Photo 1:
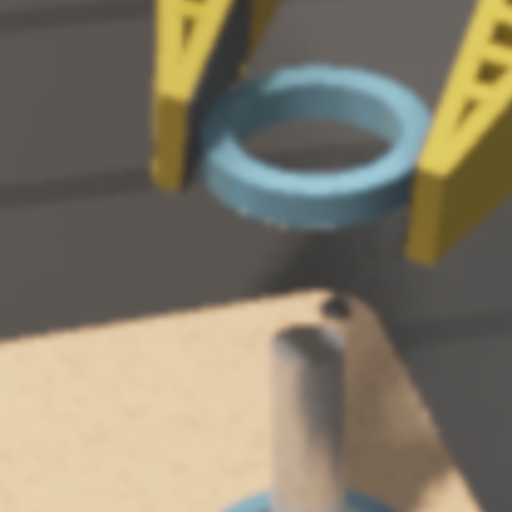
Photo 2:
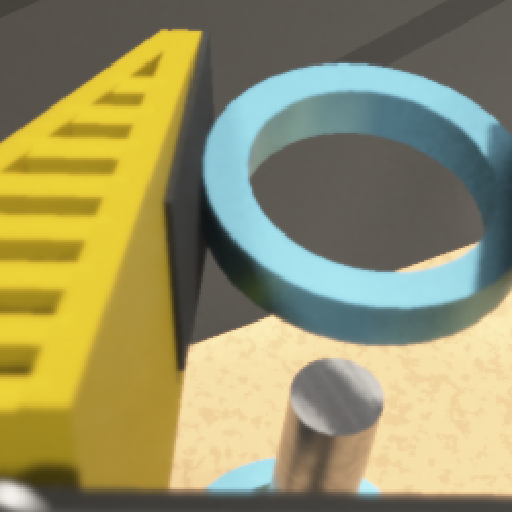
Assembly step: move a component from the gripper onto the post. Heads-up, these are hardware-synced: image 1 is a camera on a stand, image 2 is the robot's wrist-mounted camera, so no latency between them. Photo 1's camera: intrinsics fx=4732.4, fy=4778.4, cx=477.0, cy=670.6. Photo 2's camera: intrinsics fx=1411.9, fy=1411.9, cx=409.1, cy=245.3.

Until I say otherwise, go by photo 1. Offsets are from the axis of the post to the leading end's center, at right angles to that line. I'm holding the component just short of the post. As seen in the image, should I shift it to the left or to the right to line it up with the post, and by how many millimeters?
To the left, 1.5 mm

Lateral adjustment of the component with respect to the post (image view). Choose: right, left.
Left
